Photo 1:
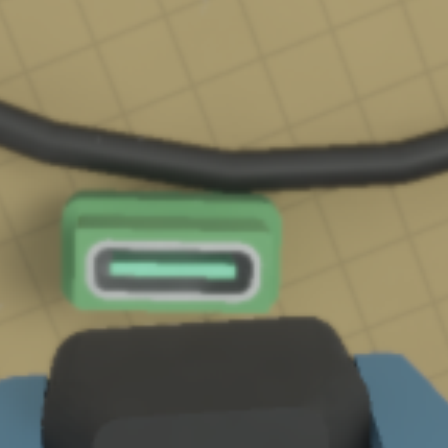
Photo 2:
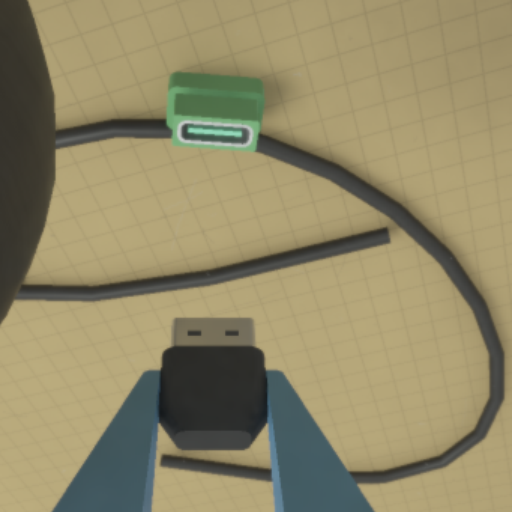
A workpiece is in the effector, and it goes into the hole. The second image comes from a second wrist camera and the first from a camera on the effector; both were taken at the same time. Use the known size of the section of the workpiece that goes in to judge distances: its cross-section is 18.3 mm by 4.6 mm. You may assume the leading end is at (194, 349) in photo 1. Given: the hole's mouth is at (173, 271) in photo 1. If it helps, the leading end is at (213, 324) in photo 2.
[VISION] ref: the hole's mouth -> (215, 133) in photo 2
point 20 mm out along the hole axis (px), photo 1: (177, 302)
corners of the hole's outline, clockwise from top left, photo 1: (93, 247), (253, 250), (252, 294), (93, 291)
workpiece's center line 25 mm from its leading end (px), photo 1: (206, 429)
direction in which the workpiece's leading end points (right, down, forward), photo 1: [-0.04, -0.24, 0.97]
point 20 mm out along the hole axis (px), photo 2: (215, 175)
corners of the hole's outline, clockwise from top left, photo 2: (181, 122), (250, 128), (248, 144), (180, 139)
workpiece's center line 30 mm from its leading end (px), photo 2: (213, 431)
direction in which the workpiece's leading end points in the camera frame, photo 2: [0.00, -0.70, 0.72]
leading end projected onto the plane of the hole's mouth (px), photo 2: (213, 151)
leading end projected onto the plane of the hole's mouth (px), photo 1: (175, 224)
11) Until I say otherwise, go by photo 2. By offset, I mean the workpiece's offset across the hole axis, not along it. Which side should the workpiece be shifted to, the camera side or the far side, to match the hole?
The camera side, 5.6 mm.
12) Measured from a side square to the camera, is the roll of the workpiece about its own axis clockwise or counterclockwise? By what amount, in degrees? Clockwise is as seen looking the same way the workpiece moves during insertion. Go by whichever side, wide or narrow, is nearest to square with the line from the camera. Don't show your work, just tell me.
0°
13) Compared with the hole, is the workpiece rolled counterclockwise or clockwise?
counterclockwise
